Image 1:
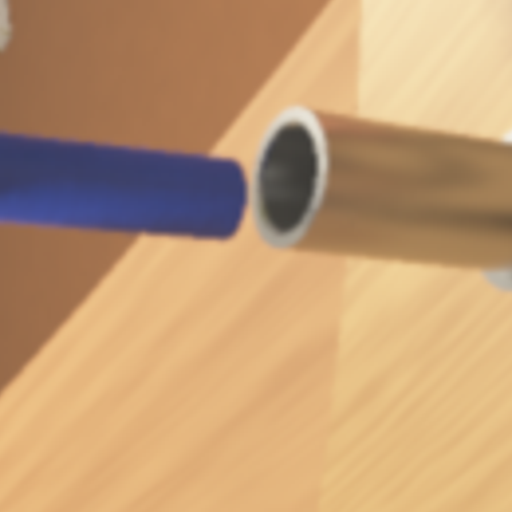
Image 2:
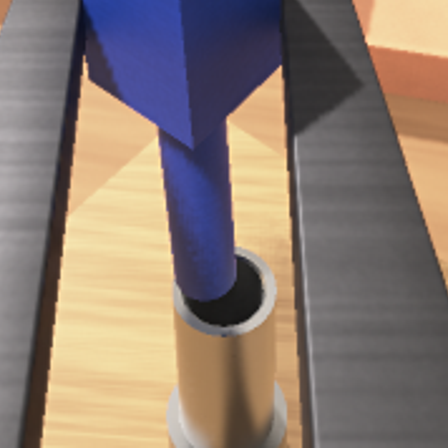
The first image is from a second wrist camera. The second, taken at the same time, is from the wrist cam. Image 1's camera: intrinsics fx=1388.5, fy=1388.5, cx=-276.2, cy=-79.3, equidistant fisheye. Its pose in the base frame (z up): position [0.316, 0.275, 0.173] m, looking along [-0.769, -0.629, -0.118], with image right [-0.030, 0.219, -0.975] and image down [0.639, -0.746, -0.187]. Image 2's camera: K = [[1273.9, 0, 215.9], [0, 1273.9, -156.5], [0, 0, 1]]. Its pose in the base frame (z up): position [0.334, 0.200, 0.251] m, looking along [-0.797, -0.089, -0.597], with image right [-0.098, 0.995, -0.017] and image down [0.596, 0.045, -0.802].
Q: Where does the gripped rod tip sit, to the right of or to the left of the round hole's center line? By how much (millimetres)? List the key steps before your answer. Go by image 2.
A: Tip at (205, 272), round hole at (224, 289)
Gap along the axis ≈ 6.3 mm
Pushed straight in, it lands at (206, 300)
Its miss has a component of 17.9 px to the left
Scale that way ≈ 7.42 px/mm
Offset = 17.9 / 7.42 = 2.4 mm
So: left, 2.4 mm

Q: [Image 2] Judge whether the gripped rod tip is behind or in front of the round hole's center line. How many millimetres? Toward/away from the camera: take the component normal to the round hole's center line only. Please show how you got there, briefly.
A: Image 2: tip at (205, 272), round hole at (224, 289)
Image 1: tip at (227, 199), round hole at (286, 178)
Let g be the gap along the axis, d the offset away from image 2's camera, and s the offset to the right in image 2
s ≈ -2.4 mm
In image 2 it looks 2.1 mm out along the axis: 0.56 g + 0.83 d + 0.01 s = 2.1
In image 1 it looks 5.5 mm out along the axis: 0.85 g + 0.41 d - 0.33 s = 5.5
Solving: g = 6.4 mm, d = -1.7 mm
So: in front, 1.7 mm

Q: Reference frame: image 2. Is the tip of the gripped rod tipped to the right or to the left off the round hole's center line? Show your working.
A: Tip at (205, 272)
30 mm back along its center line: (191, 123)
If it were straight, that would be at (199, 118)
The difference has a component of 8.2 px to the left
At about 8.55 px/mm, that's 8.2 / 8.55 = 1.0 mm
Its back end leans asin(1.0 / 30) = 2° that way, so its tip points to the right
So: right

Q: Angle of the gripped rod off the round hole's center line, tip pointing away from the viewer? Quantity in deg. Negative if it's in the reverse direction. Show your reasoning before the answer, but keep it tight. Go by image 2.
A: Tip at (205, 272)
30 mm back along its center line: (191, 123)
If it were straight, that would be at (199, 118)
The difference has a component of 4.2 px toward the viewer
At about 6.59 px/mm, that's 4.2 / 6.59 = 0.6 mm
Its back end leans asin(0.6 / 30) = 1° that way, so its tip points away from the viewer
So: 1
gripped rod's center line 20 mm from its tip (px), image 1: (39, 181)
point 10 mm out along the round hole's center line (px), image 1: (200, 165)
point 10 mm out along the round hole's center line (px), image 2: (223, 243)
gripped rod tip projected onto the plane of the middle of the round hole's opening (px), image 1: (280, 206)
